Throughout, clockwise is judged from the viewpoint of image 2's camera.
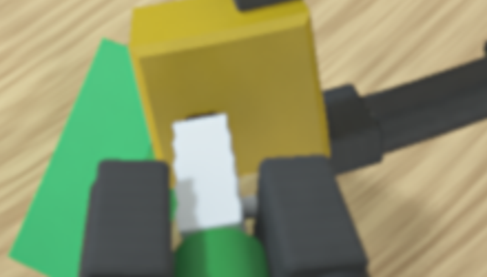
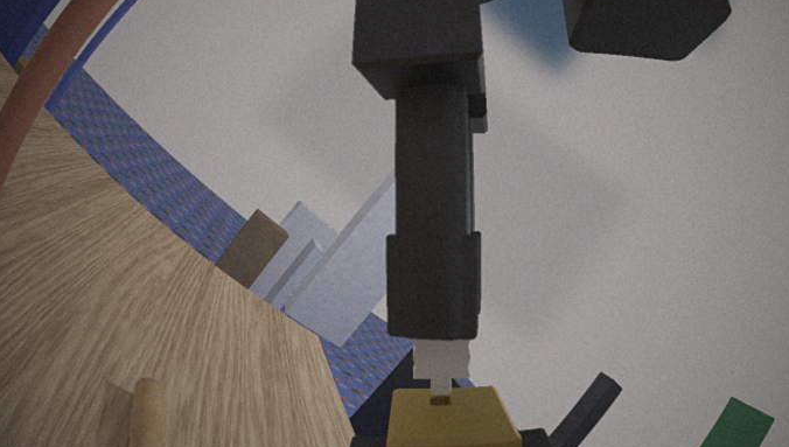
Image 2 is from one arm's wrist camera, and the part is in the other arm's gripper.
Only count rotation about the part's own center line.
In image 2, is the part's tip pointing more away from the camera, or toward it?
away
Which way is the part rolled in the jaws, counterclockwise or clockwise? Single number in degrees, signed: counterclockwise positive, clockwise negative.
12
